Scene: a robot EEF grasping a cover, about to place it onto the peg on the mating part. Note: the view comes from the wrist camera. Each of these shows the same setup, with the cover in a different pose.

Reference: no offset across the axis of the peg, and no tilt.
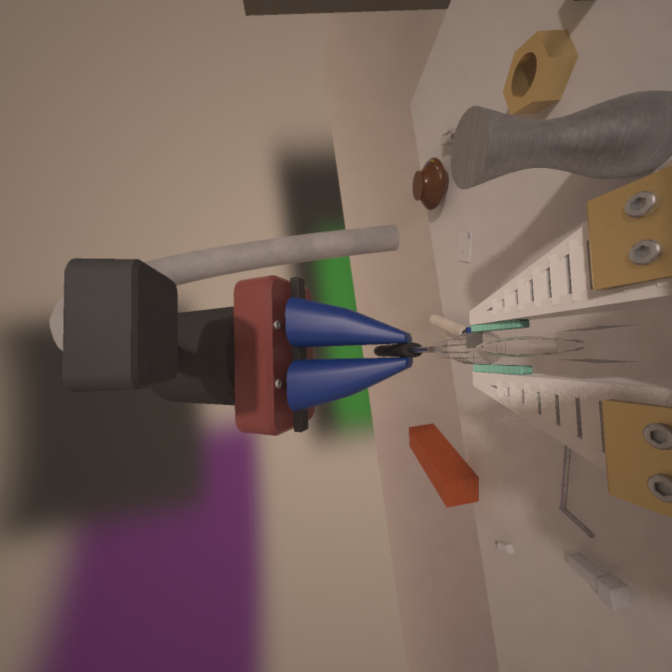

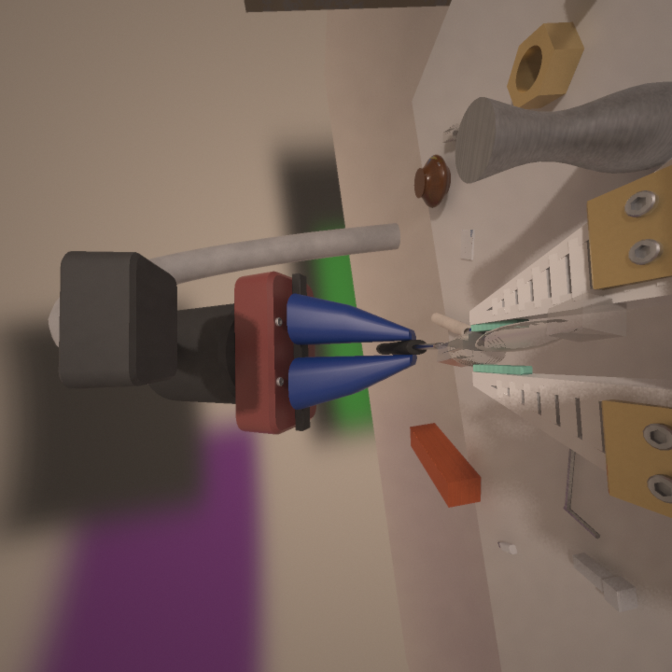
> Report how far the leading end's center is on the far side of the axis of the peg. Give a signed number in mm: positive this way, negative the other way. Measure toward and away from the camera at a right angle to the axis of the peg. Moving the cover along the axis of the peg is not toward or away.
0
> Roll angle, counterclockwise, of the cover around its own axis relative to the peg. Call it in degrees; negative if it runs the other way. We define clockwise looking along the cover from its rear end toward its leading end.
-13.8
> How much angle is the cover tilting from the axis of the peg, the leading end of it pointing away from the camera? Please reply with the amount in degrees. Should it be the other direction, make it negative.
2.6
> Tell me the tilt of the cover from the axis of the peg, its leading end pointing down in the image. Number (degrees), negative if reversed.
7.3
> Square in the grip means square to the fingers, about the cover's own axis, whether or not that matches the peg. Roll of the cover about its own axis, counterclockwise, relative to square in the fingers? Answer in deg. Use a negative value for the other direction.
-13.7
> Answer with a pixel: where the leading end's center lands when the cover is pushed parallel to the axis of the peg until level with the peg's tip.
(441, 355)

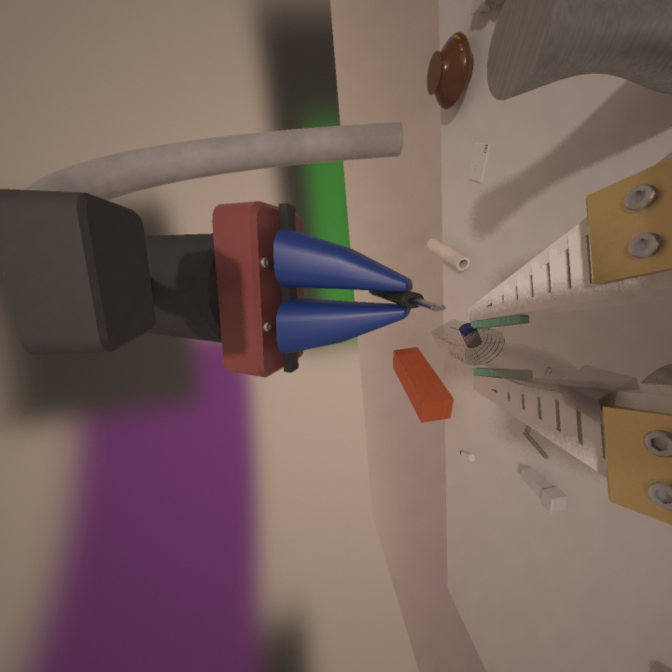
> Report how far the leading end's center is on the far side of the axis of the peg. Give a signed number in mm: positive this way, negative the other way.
5
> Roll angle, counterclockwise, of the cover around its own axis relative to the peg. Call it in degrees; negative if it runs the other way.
29.1
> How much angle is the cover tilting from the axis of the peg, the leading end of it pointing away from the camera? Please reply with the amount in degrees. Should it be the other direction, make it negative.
0.4
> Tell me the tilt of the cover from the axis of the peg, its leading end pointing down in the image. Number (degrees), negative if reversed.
1.1
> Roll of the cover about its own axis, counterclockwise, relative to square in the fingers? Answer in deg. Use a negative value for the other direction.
29.4
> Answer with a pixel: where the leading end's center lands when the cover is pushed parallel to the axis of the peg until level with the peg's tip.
(441, 330)

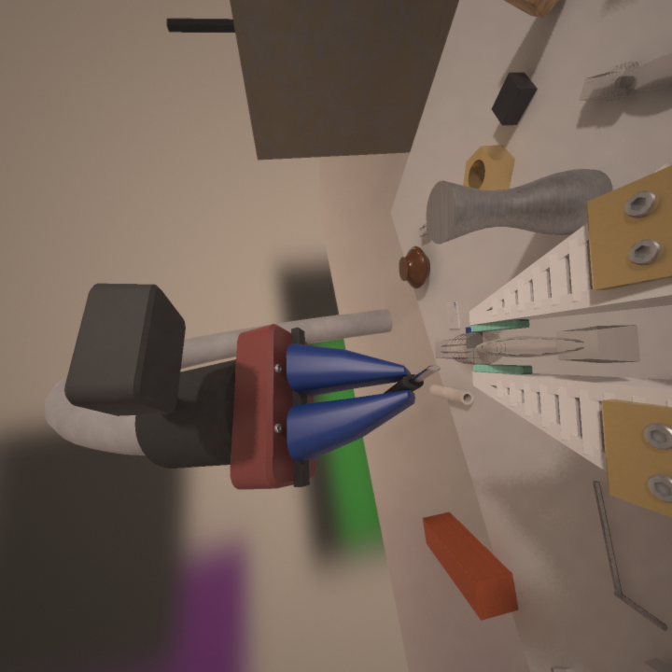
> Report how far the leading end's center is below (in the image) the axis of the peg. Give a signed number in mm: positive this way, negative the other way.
-3
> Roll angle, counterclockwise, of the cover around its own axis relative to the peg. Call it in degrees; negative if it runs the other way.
0.0
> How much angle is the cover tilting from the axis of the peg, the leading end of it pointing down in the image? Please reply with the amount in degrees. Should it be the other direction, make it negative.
-18.1
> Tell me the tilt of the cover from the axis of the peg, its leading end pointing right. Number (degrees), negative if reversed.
-0.5
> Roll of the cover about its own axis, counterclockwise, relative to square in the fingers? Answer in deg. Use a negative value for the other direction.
0.0
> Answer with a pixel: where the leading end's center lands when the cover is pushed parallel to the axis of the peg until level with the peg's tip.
(431, 360)

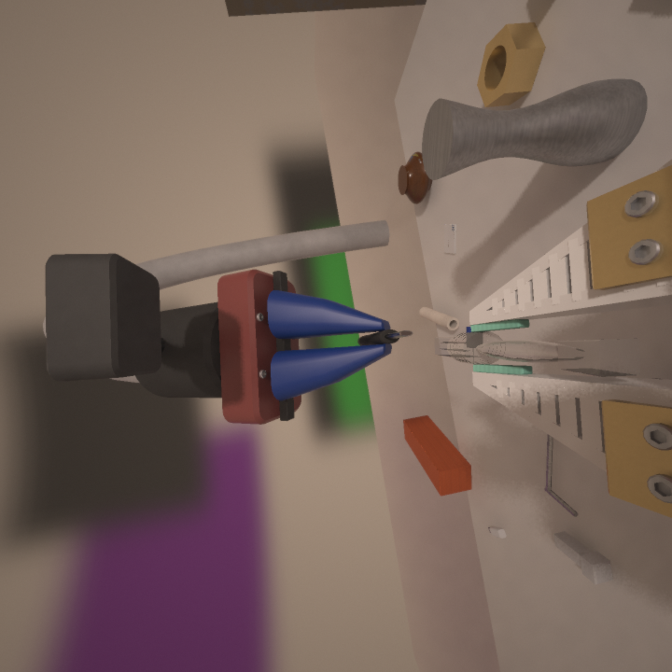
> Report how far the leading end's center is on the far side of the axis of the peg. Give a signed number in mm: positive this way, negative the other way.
9
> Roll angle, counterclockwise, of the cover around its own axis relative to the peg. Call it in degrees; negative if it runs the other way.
-1.8
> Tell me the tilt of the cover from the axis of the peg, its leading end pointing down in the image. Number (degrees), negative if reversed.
-3.3
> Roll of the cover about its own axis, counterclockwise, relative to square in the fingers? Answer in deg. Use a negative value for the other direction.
0.0
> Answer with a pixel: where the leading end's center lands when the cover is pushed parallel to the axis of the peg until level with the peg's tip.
(428, 346)

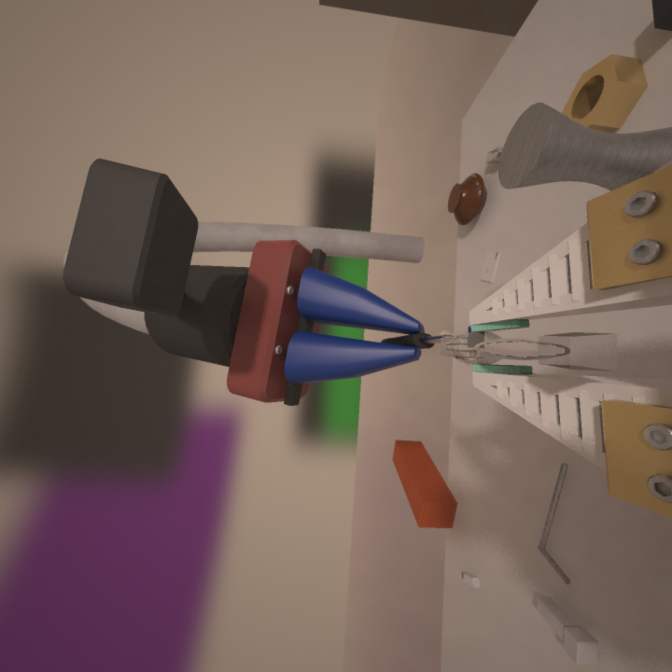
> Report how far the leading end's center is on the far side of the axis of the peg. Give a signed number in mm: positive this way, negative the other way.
-1
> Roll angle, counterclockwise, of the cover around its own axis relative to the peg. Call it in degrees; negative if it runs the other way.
8.2
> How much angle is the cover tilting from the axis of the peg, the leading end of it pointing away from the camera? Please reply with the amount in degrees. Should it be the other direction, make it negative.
6.6
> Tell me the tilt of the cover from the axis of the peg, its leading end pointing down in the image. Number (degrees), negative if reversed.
-1.4
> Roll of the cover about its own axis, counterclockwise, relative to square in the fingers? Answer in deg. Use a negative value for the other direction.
-3.7
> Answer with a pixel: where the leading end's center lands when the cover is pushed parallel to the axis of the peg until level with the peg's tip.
(449, 347)
